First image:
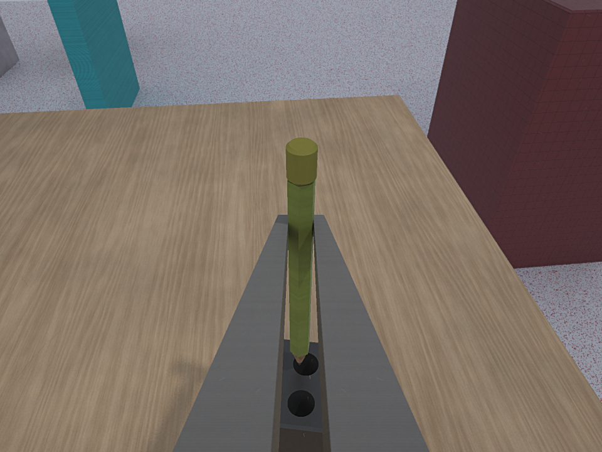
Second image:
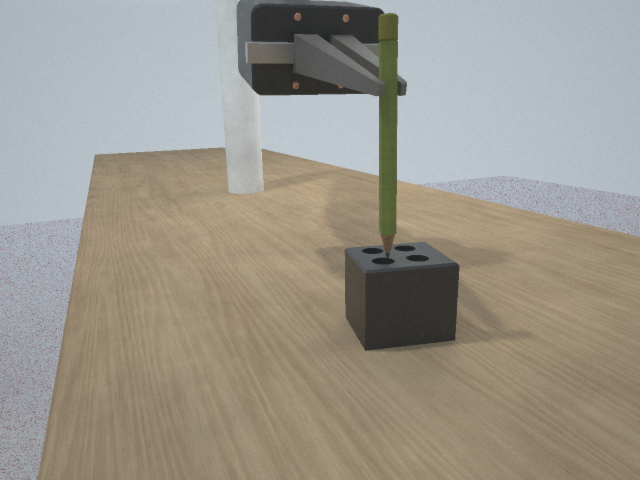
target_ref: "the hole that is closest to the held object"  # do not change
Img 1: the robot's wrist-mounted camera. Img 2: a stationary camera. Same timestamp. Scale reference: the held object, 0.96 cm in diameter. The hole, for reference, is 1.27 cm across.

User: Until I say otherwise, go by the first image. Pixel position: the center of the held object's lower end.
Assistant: [299, 364]

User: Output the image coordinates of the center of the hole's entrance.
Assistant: [305, 364]

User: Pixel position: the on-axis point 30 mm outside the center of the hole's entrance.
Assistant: [306, 328]

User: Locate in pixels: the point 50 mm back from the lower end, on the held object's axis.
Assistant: [300, 300]

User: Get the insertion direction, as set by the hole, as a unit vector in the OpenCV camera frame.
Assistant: [0.00, 0.75, 0.66]

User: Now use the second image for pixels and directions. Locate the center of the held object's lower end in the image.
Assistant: [387, 258]

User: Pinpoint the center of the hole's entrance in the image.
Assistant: [383, 261]

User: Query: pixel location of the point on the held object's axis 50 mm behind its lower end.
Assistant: [387, 167]

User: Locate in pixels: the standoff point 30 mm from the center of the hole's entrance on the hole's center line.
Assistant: [383, 207]

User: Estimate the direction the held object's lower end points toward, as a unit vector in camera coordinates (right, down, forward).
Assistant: [0.03, 0.96, 0.26]

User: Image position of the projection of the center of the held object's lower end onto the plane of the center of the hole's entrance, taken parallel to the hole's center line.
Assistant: [387, 260]

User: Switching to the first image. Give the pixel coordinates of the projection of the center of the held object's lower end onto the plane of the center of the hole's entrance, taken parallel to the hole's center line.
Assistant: [299, 365]

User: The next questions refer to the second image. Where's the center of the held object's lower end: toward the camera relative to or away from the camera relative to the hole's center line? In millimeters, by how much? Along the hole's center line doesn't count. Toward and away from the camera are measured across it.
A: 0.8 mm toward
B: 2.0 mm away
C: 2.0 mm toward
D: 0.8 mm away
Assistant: B

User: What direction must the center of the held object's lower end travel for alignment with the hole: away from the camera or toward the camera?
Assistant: Toward

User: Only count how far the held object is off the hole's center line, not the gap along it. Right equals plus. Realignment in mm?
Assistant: -2.5 mm

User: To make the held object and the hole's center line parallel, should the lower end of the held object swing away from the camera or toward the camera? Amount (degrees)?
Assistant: 0°

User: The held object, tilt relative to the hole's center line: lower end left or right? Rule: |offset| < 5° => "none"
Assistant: none

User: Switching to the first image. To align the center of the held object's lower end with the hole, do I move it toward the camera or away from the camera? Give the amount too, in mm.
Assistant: Away, 0.8 mm
